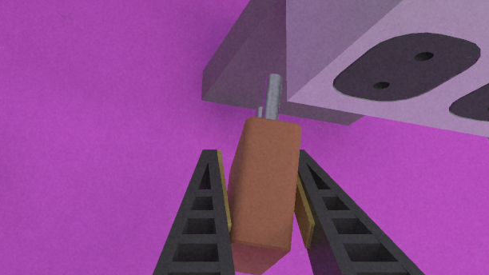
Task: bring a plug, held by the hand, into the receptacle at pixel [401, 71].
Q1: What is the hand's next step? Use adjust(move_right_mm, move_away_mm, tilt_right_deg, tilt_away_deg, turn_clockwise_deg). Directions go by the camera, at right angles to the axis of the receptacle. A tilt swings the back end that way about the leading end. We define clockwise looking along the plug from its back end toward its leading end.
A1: adjust(37.4, 17.4, 5, 4, 15)
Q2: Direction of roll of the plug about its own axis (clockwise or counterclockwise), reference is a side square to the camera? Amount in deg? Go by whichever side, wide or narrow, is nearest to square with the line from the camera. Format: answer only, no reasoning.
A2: 7° clockwise
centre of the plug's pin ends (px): [268, 93]
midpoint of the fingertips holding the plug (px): [252, 160]
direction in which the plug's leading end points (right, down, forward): [0.17, -0.92, 0.34]
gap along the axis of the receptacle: 12 mm
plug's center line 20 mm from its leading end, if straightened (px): [267, 159]
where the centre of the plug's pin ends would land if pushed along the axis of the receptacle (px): [268, 56]
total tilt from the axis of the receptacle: 7°
